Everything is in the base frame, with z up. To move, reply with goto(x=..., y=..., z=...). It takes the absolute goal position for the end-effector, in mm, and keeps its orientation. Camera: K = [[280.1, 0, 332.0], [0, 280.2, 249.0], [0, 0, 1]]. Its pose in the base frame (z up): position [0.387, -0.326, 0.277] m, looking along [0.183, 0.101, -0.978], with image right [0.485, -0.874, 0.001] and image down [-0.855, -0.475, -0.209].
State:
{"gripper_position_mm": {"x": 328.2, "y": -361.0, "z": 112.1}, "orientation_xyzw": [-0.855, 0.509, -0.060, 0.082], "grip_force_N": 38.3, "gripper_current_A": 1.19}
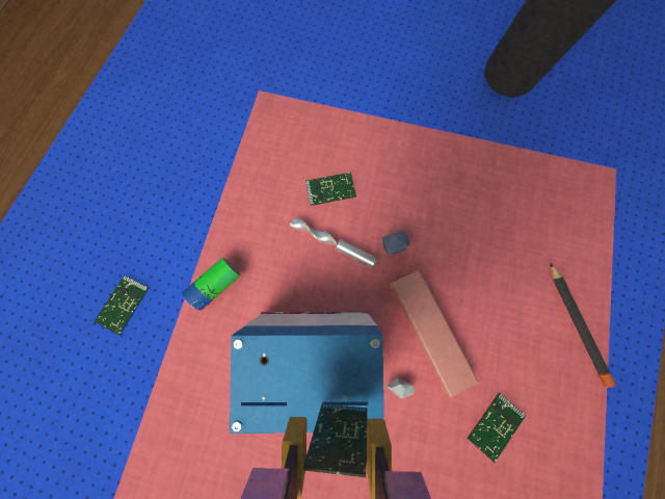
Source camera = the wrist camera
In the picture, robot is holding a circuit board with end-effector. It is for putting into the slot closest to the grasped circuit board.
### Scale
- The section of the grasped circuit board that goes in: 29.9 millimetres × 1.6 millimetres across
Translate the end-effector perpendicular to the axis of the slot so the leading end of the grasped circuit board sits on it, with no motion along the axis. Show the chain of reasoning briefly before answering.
Now at {"x": 328.2, "y": -361.0, "z": 112.1}
Move by {"x": -0.1, "y": -1.1, "z": -0.1}
x: 328.2 - 0.1 = 328.1
y: -361.0 - 1.1 = -362.1
z: 112.1 - 0.1 = 112.0
Final answer: goto(x=328.1, y=-362.1, z=112.0)
